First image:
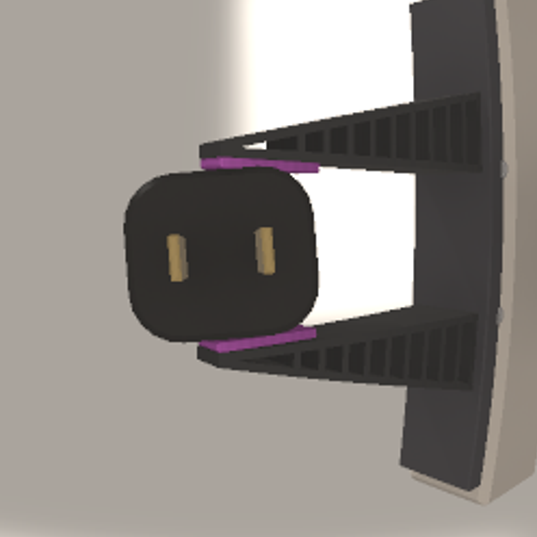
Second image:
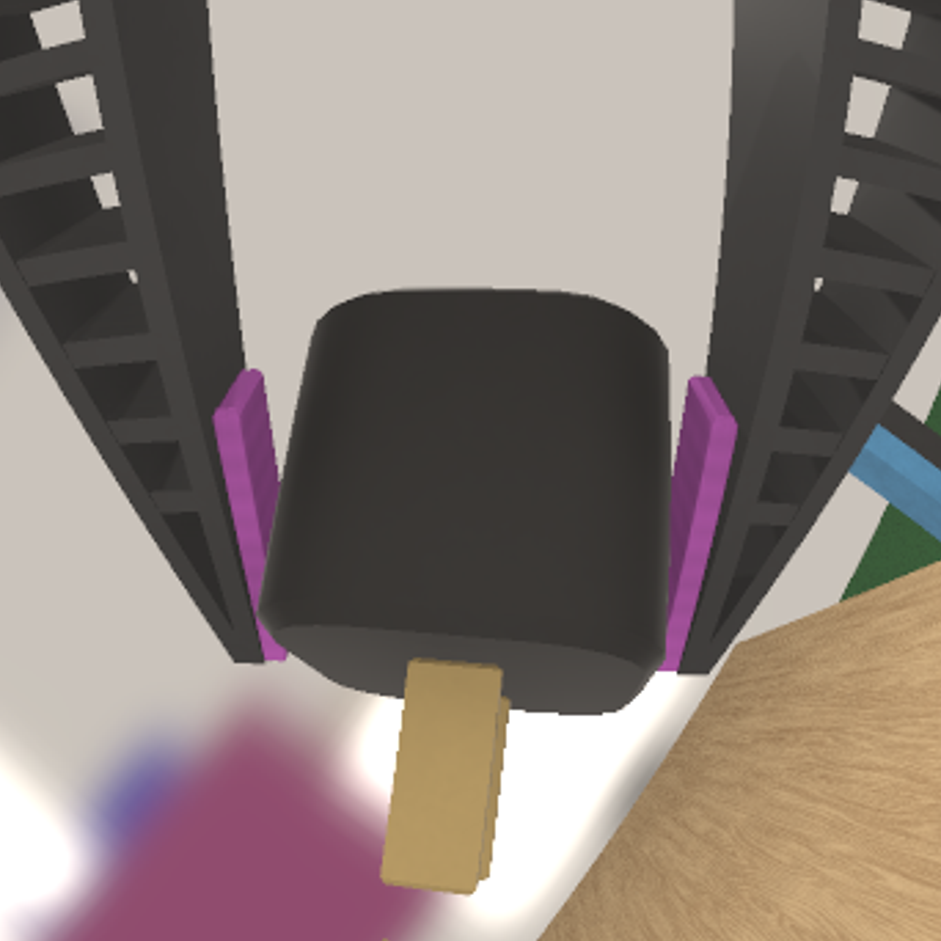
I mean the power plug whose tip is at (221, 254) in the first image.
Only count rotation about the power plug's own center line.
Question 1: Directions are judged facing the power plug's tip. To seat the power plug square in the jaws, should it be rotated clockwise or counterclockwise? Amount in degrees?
Clockwise, 6 degrees

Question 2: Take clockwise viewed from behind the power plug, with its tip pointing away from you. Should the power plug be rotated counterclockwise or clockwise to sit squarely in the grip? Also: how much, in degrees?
Counterclockwise, 6 degrees
